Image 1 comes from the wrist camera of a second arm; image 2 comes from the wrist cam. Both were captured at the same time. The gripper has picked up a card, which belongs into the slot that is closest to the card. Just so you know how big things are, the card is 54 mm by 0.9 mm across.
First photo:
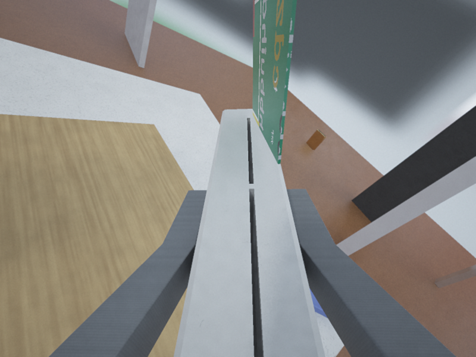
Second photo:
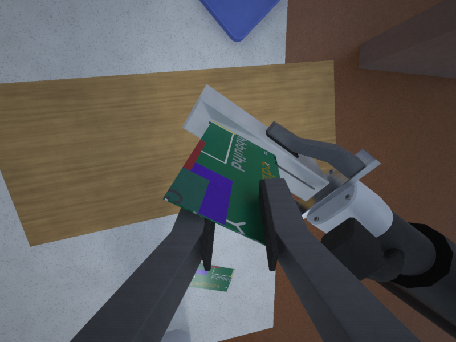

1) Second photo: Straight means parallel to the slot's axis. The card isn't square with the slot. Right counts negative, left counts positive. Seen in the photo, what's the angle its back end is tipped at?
5°
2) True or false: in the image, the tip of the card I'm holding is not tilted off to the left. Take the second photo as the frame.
True
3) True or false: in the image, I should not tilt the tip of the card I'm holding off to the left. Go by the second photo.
False
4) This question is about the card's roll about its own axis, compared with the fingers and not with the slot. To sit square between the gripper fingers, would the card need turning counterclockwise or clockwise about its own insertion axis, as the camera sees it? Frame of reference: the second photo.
Counterclockwise
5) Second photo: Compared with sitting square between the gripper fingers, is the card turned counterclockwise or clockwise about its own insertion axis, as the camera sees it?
Clockwise
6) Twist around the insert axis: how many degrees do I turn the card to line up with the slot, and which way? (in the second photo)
7°, clockwise
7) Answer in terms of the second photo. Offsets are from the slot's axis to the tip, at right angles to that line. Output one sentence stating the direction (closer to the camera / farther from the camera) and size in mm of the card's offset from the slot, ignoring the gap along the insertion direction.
The card is 4 mm closer to the camera.
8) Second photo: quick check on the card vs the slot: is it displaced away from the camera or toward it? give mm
toward the camera, 4 mm
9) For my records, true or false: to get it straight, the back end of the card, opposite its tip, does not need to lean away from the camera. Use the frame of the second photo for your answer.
False
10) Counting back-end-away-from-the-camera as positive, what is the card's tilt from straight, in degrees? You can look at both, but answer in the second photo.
-4 degrees
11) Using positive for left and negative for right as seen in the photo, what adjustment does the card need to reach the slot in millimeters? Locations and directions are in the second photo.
+4 mm
